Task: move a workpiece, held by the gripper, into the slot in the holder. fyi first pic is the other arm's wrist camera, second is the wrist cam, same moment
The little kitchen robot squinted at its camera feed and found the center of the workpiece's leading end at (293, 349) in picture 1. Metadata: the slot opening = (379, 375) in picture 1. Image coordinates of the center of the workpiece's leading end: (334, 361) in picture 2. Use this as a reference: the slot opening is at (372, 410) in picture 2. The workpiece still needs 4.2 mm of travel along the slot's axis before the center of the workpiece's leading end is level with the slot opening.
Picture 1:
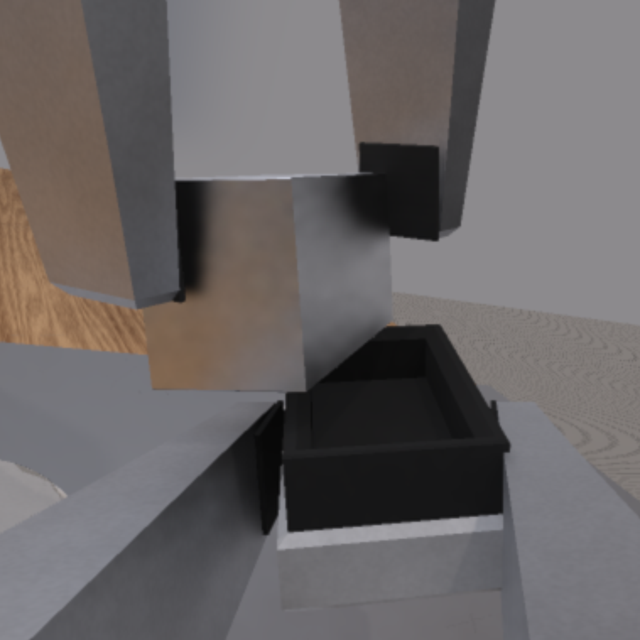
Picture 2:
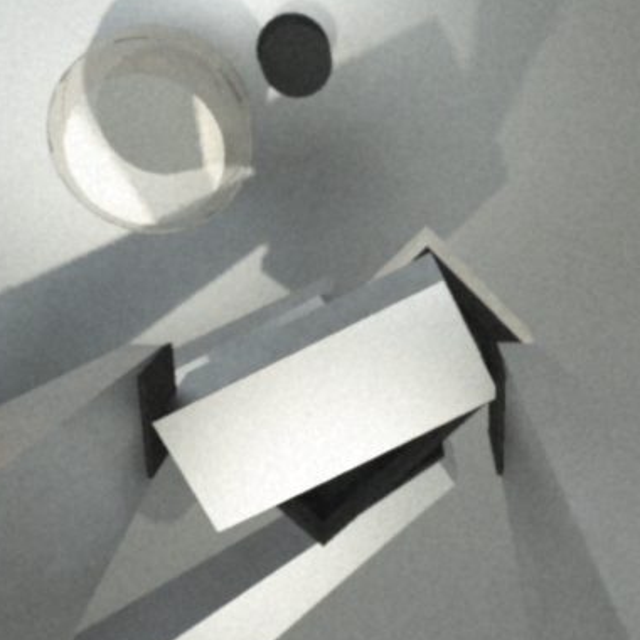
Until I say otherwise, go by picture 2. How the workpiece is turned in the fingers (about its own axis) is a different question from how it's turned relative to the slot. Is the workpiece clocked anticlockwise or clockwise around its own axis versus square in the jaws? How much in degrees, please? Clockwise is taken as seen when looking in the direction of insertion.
25.7° anticlockwise
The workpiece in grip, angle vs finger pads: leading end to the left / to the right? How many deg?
3.2° left
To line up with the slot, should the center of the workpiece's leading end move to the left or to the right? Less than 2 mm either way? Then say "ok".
Right
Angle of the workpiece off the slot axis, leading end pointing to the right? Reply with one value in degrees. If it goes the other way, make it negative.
-2.4
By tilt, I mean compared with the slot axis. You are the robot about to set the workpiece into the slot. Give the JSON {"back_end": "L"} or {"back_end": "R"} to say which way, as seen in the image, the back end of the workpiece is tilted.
{"back_end": "R"}
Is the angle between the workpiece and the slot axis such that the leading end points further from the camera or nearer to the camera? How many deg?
4.2° further
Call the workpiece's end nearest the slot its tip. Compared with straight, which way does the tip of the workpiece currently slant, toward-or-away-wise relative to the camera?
Away from the camera
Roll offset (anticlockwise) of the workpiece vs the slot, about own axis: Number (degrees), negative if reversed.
-18.4
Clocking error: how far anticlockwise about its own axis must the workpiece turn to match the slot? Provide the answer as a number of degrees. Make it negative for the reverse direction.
+18.4
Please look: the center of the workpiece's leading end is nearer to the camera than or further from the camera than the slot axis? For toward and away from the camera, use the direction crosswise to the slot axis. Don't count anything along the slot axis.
Nearer
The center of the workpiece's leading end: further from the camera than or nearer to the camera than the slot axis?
Nearer
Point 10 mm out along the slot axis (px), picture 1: (377, 317)
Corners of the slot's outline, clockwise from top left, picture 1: (308, 334), (425, 329), (478, 431), (310, 443)
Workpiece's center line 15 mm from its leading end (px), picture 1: (286, 259)
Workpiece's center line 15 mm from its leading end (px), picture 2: (331, 384)
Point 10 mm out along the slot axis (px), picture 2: (370, 431)
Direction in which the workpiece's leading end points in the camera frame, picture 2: [-0.06, -0.22, 0.97]
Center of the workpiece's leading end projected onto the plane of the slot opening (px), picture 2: (336, 354)
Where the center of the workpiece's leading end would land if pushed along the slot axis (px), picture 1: (295, 373)
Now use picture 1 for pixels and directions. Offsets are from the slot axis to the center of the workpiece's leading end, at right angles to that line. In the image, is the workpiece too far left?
Yes
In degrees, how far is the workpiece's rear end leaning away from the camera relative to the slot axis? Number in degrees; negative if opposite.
+4.8
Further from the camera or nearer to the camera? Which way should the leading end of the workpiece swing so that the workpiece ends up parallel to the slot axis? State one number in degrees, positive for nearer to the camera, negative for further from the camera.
-4.8
